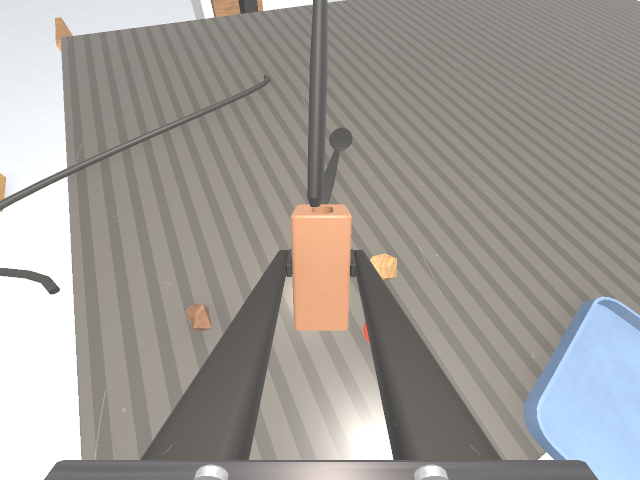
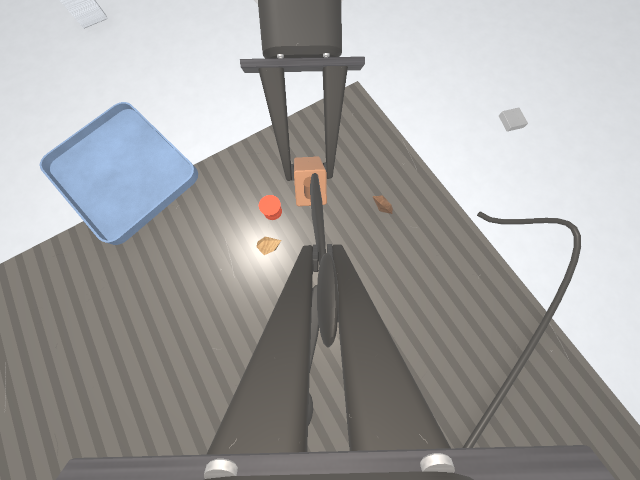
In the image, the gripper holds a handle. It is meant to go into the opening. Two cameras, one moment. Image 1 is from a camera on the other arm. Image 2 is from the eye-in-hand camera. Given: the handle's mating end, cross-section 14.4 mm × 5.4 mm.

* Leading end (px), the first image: (315, 206)
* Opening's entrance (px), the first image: (322, 209)
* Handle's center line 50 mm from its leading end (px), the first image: (318, 81)
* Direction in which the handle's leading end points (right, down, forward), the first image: [-0.03, 0.98, 0.19]
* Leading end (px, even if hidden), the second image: (313, 180)
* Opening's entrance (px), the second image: (310, 188)
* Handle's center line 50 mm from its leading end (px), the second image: (316, 207)
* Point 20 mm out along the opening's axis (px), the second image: (311, 196)
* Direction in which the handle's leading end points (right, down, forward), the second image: [-0.06, -0.52, 0.85]
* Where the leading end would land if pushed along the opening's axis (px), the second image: (313, 179)
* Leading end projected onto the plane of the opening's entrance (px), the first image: (315, 212)
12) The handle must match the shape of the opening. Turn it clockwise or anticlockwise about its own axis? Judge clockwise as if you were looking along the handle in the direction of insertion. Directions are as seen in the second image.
Anticlockwise
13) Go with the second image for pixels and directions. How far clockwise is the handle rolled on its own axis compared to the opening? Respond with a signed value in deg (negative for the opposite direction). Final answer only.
10
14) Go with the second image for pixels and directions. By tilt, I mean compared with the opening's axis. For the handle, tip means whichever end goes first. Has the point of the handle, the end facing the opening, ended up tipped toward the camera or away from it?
Toward the camera
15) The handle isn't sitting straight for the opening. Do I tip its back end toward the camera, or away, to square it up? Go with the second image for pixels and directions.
Toward
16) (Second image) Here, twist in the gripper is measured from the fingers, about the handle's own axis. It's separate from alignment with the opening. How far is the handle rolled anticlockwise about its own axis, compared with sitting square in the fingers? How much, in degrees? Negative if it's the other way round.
-11
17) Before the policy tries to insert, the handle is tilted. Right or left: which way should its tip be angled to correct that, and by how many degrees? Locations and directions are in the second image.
Left, 2 degrees
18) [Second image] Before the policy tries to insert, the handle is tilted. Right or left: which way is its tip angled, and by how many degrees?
Right, 2 degrees
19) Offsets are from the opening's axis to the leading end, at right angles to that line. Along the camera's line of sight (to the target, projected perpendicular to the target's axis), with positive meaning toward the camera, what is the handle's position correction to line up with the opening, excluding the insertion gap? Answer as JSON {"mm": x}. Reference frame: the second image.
{"mm": -6.7}
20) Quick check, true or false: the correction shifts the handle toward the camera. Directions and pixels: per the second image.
False
